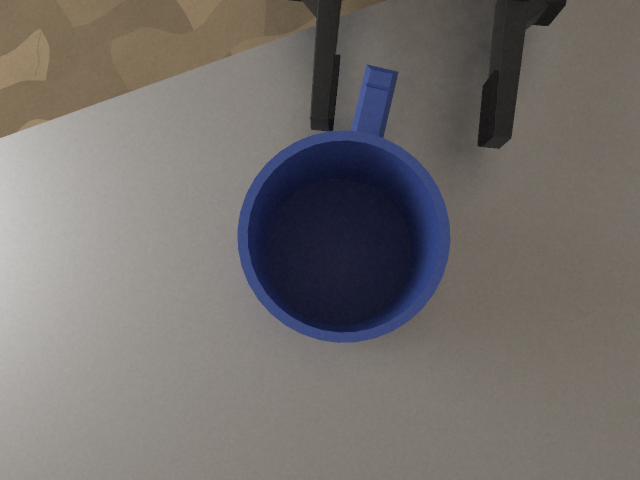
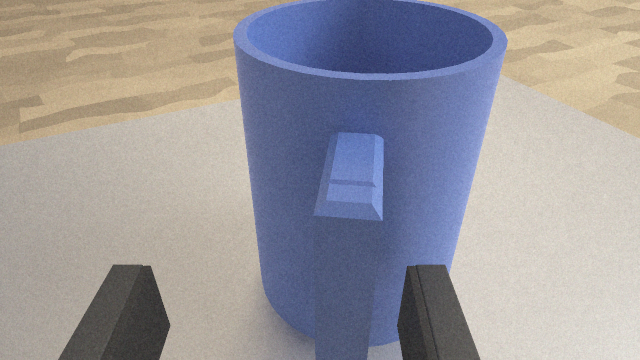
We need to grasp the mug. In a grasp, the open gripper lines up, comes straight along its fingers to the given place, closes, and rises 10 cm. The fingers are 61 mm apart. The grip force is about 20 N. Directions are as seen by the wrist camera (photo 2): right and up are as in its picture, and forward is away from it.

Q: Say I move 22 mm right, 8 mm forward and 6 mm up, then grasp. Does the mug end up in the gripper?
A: Yes.
